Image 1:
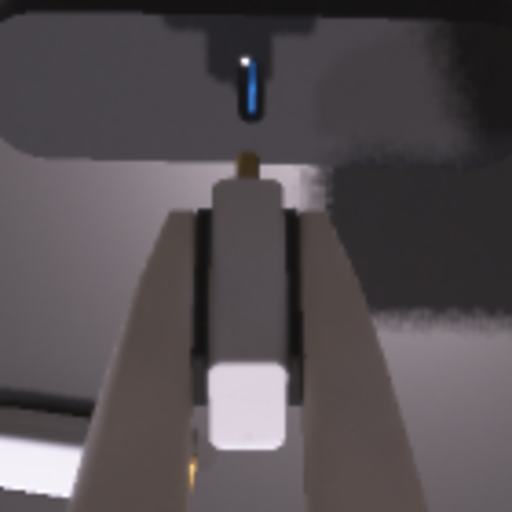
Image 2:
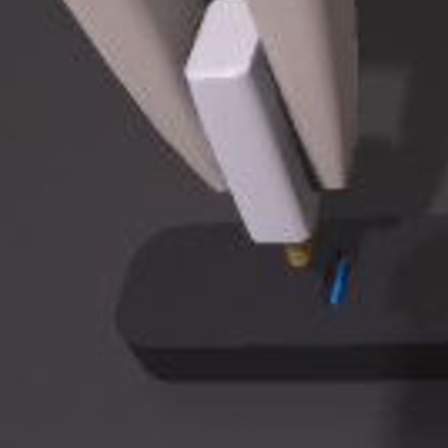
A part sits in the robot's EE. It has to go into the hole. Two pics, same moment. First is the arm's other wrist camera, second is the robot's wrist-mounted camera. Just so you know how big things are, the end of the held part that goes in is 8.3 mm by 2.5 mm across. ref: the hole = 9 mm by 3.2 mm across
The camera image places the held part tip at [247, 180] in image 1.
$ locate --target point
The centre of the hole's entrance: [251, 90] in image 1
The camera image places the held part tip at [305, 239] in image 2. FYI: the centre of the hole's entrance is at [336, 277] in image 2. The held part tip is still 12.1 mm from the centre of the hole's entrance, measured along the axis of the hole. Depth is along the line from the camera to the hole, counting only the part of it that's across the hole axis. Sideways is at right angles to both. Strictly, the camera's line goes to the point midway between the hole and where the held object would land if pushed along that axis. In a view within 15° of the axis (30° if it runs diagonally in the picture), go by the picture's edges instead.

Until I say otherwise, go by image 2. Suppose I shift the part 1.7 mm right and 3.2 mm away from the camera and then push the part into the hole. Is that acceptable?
Not yet. Swing the part's back end 2.6° away from the camera, pivoting on its tip. Then make that move, and guide it straight in.
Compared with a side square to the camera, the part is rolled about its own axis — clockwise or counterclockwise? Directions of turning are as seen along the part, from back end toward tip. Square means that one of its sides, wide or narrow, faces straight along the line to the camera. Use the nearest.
Clockwise
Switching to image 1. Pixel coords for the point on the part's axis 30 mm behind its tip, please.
[247, 384]
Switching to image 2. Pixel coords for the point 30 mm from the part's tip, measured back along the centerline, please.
[235, 55]
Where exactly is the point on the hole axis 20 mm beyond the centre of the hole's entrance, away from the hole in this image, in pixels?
[292, 171]
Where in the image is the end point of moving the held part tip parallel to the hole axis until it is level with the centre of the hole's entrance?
[332, 300]
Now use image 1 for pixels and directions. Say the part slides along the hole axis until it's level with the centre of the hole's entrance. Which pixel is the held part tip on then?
[252, 117]
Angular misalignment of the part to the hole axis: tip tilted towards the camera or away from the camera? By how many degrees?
Towards, 1.5°
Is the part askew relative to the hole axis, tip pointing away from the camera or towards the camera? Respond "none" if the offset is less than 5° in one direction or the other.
none
